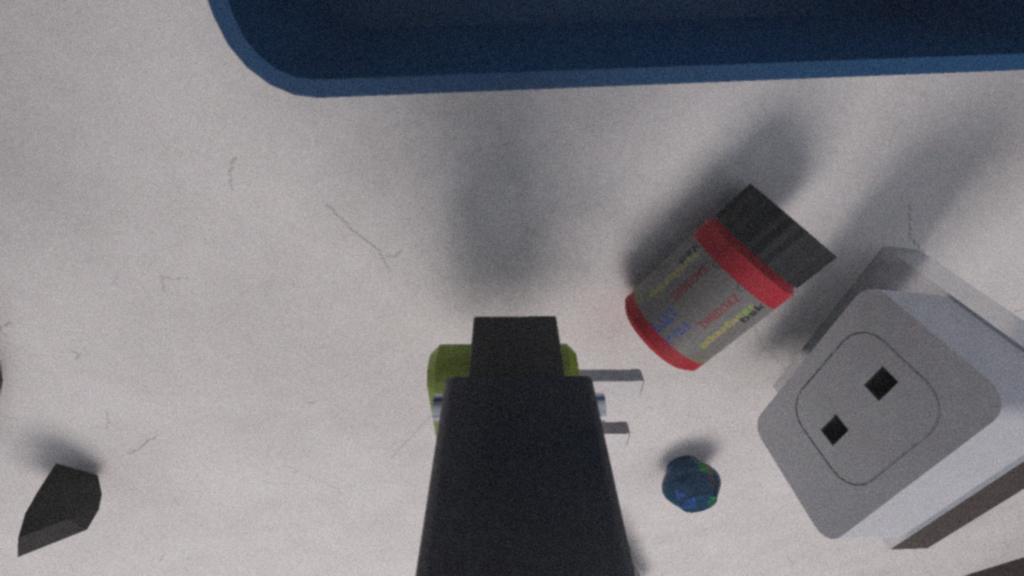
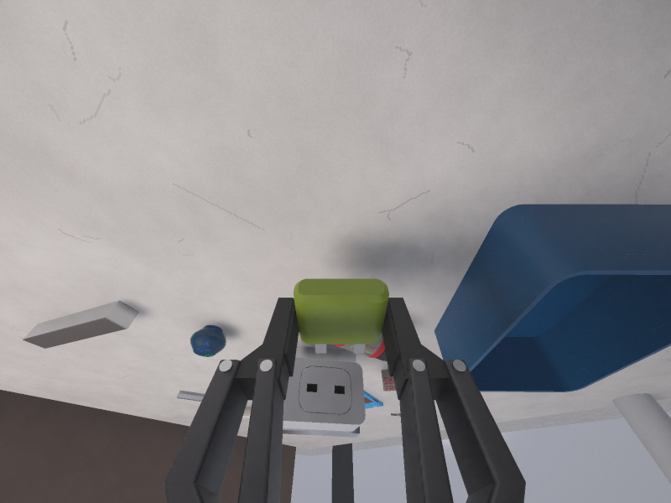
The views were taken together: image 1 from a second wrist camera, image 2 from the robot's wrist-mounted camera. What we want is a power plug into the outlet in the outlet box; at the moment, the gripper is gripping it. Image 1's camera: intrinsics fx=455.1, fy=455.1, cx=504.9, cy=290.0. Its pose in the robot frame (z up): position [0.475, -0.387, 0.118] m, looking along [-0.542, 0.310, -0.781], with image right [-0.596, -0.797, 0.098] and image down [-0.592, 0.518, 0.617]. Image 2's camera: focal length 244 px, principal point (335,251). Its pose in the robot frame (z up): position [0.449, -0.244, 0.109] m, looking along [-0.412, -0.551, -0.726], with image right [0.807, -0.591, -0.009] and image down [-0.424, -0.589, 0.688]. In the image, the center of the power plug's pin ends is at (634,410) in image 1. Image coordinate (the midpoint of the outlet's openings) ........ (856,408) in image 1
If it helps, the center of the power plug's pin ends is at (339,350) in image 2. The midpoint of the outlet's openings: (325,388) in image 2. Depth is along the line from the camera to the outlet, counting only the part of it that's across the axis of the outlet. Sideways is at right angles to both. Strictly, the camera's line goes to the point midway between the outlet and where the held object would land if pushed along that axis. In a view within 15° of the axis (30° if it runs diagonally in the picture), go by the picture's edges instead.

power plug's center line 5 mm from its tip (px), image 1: (615,410)
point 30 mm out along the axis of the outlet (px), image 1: (768,405)
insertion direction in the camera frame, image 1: [0.98, 0.07, 0.18]
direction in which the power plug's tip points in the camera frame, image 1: [1.00, -0.01, -0.01]
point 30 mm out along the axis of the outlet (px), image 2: (332,374)
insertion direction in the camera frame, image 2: [-0.18, 0.71, 0.68]
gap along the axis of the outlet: 70.9 mm
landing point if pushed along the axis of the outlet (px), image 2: (322,390)
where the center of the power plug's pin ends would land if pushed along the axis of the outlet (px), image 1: (853,416)
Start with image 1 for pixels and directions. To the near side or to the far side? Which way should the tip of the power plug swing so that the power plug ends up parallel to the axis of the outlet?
far side
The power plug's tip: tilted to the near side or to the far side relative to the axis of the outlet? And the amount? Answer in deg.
near side, 11.5 degrees
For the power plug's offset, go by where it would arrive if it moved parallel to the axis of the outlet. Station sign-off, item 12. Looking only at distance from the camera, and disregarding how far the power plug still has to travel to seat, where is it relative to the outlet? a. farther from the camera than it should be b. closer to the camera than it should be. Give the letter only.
a
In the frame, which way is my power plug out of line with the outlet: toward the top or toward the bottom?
bottom
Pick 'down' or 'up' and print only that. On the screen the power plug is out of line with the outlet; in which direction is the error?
down
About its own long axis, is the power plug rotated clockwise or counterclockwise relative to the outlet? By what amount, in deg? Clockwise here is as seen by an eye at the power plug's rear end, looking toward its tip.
0.0 degrees
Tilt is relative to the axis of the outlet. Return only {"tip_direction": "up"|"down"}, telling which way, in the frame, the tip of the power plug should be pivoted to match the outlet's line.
{"tip_direction": "down"}
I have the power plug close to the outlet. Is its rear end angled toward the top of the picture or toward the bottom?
Bottom
